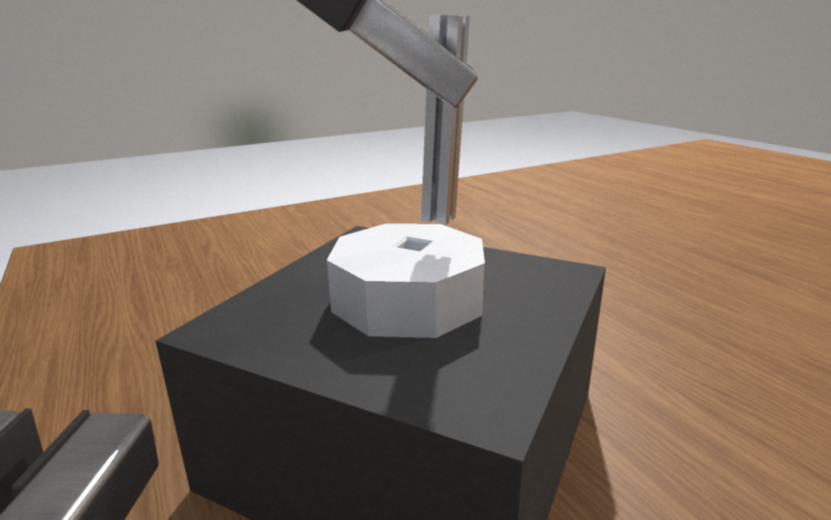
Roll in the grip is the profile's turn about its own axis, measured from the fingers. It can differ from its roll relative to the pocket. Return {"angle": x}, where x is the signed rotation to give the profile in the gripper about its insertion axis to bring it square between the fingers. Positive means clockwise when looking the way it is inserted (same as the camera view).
{"angle": -25}

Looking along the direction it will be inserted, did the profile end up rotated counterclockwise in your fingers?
No

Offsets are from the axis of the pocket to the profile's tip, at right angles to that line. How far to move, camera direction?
4.6 mm away from the camera.

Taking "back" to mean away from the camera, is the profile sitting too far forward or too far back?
too far forward

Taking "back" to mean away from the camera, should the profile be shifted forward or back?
back

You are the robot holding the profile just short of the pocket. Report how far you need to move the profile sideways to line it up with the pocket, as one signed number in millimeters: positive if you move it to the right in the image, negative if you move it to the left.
-9.9 mm

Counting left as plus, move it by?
9.9 mm

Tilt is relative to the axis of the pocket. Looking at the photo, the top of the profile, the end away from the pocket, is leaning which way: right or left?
right

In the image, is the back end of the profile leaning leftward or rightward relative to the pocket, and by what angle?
Rightward, 3°
